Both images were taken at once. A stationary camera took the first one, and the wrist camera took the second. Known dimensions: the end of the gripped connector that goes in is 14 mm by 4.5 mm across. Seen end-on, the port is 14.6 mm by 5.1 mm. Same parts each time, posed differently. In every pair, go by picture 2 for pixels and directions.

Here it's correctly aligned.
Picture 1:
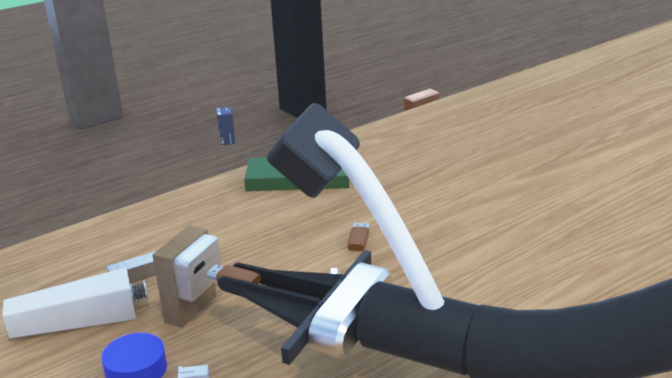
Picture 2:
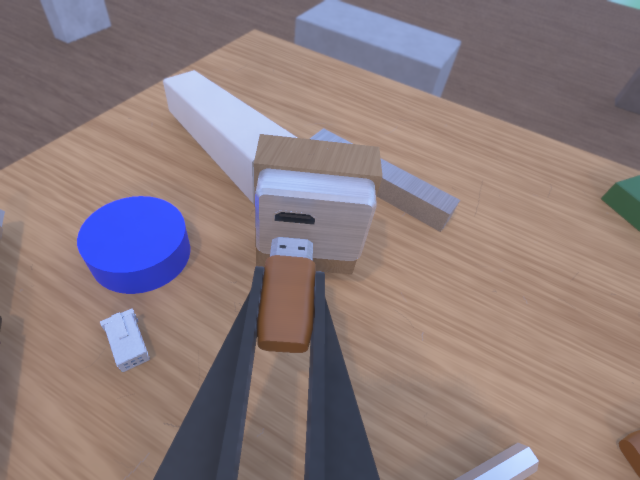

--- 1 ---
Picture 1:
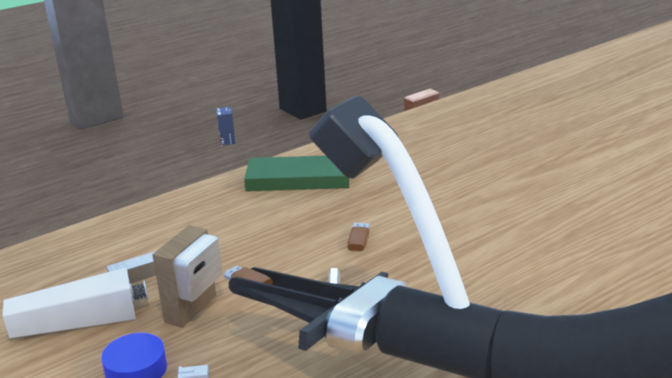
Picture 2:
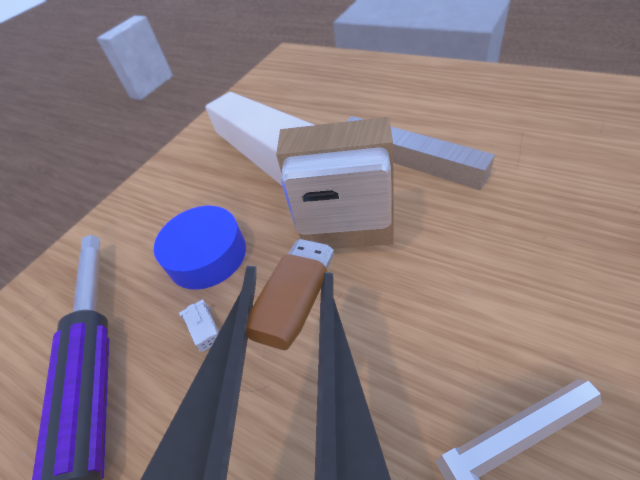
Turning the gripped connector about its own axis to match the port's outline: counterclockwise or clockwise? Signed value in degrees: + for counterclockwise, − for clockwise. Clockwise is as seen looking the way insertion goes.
+3.2
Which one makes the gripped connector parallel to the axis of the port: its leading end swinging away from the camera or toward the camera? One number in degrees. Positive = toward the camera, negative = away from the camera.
+3.7
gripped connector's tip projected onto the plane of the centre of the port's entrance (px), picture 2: [317, 187]
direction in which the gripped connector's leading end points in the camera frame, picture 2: [0.35, -0.67, 0.65]
